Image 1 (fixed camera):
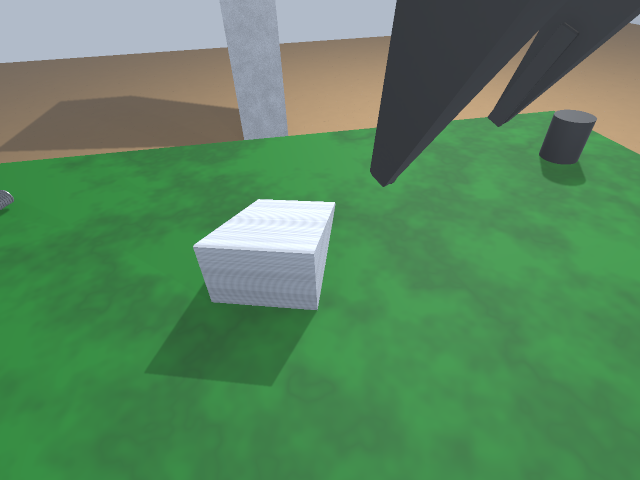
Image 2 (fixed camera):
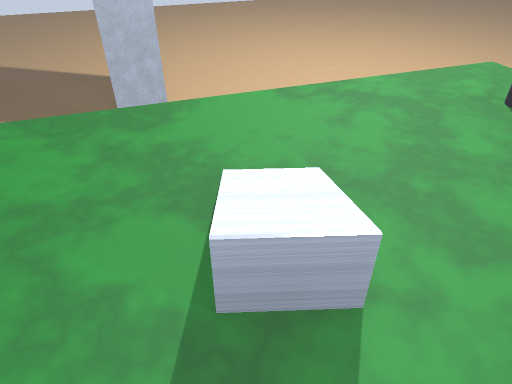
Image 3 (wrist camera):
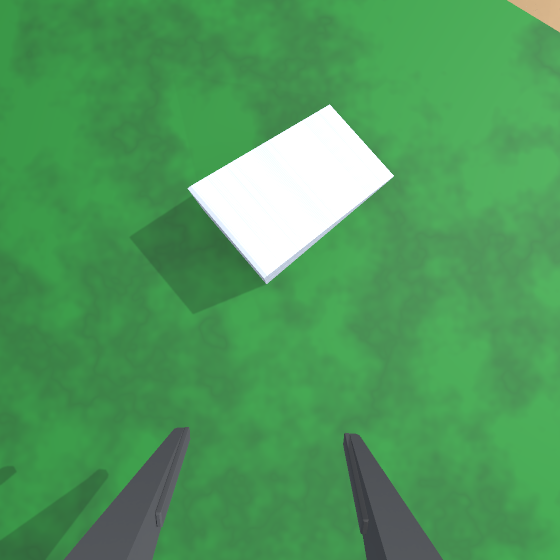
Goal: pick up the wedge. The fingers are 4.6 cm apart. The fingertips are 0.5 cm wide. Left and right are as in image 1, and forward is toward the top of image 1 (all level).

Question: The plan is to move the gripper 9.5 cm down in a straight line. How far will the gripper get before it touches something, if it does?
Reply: All the way
